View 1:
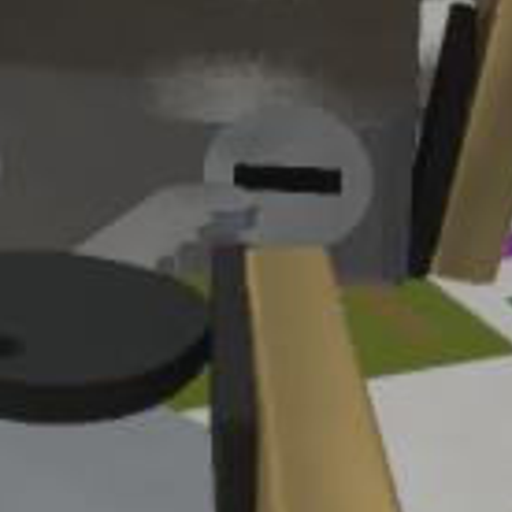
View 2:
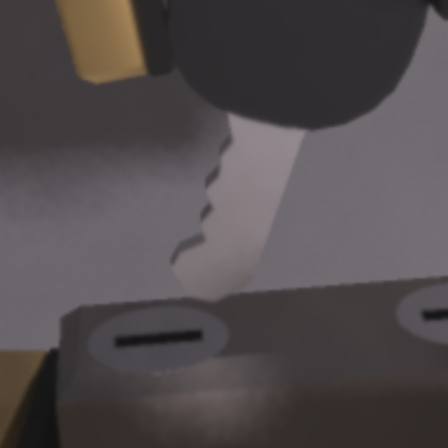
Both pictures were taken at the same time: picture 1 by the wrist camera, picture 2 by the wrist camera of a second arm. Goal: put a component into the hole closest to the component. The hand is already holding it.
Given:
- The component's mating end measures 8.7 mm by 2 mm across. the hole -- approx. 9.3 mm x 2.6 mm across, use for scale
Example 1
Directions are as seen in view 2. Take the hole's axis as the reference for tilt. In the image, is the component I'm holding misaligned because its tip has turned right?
No
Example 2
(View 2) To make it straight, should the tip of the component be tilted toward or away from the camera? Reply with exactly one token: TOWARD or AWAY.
TOWARD
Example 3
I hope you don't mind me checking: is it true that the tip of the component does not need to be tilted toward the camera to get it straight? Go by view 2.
No
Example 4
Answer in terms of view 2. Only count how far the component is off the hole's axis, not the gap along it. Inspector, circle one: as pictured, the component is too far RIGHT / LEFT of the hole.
Right
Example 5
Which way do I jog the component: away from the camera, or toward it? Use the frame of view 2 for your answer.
away
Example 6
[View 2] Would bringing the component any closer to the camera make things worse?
Yes
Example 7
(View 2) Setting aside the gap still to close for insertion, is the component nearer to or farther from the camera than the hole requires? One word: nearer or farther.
nearer
